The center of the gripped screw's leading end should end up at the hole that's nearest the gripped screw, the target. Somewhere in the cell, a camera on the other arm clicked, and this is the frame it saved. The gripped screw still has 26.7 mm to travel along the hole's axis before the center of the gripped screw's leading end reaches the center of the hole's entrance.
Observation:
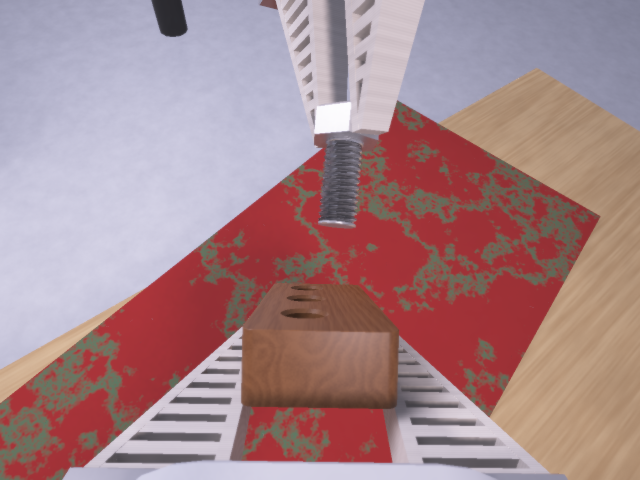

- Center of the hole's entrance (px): x=304, y=313
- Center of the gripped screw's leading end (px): x=336, y=225
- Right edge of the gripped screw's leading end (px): x=355, y=227
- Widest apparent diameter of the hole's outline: 40 px
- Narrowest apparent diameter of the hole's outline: 9 px
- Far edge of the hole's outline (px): x=305, y=309
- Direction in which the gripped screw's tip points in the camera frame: [-0.10, 0.99, -0.06]
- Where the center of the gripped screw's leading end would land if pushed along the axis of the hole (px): x=334, y=314
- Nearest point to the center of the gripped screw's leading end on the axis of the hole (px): x=306, y=225
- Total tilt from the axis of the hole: 6.1°
